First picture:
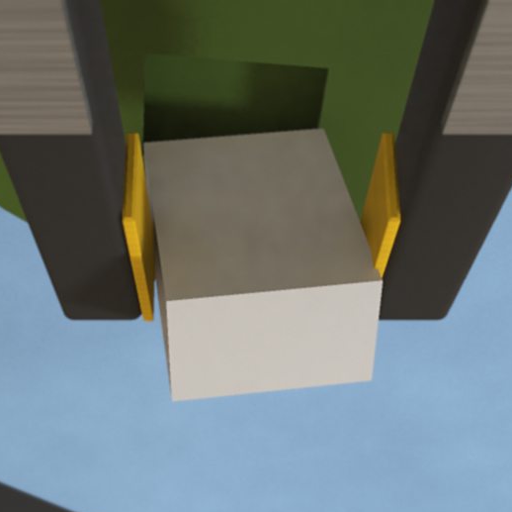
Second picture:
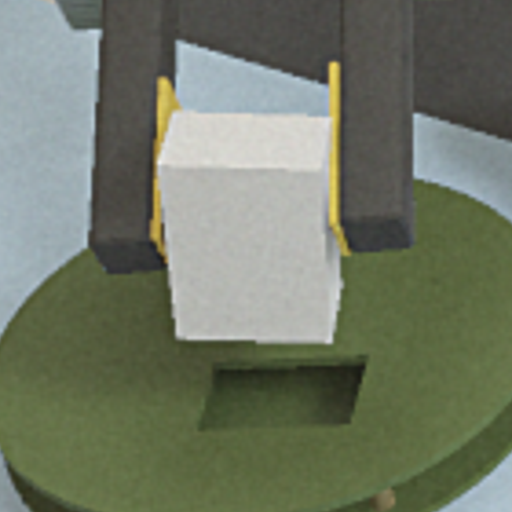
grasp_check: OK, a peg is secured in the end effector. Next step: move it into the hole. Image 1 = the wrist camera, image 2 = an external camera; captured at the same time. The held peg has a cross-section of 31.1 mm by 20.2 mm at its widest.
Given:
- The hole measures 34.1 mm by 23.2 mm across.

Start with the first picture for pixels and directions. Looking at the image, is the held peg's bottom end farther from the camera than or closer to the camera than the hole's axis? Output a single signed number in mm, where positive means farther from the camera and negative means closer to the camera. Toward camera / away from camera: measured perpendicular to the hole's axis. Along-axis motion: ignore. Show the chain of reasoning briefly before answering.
The first picture: leading end at (234, 184), hole at (232, 113)
The second picture: leading end at (260, 312), hole at (281, 392)
Let g be the gap along the axis, d the offset away from the first picture's camera, and s the offset to the right in the first picture
s ≈ 0.7 mm
In the first picture it looks 12.3 mm out along the axis: 0.55 g + 0.83 d = 12.3
In the second picture it looks 17.0 mm out along the axis: 0.8 g - 0.57 d - 0.18 s = 17.0
Solving: g = 21.7 mm, d = 0.4 mm
Answer: 0.4
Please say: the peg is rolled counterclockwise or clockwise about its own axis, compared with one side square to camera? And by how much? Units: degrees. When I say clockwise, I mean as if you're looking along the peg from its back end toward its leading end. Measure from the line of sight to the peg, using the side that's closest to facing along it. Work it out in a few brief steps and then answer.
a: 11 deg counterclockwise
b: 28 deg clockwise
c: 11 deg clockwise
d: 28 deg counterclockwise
Across its leading end, its midline runs from (146, 191) to (320, 177)
Square to the camera, that would run from (149, 205) to (319, 162)
So it's rolled about 11° clockwise
Answer: c
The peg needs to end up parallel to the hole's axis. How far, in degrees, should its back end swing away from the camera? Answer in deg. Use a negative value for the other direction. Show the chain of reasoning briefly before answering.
Leading end at (234, 184)
30 mm back along its center line: (261, 294)
If it were straight, that would be at (232, 301)
The difference has a component of 5.8 px closer to the camera
At about 4.69 px/mm, that's 5.8 / 4.69 = 1.2 mm
Its back end leans asin(1.2 / 30) = 2° that way, so its leading end points farther from the camera
Answer: 2
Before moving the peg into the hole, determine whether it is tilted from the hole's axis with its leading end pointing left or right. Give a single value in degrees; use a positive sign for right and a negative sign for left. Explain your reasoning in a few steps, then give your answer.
Leading end at (234, 184)
30 mm back along its center line: (261, 294)
If it were straight, that would be at (232, 301)
The difference has a component of 29.3 px right
At about 6.42 px/mm, that's 29.3 / 6.42 = 4.6 mm
Its back end leans asin(4.6 / 30) = 9° that way, so its leading end points left
Answer: -9
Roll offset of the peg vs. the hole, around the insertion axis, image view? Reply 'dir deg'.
ccw 5
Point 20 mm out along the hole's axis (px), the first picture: (230, 176)
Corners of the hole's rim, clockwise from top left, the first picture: (145, 53), (329, 68), (312, 169), (141, 156)
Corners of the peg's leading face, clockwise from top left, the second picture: (191, 282), (341, 286), (331, 343), (176, 338)
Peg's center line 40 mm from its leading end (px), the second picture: (246, 145)
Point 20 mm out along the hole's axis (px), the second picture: (259, 318)
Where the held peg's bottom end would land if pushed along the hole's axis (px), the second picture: (284, 393)
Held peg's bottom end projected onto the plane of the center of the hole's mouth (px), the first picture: (235, 115)
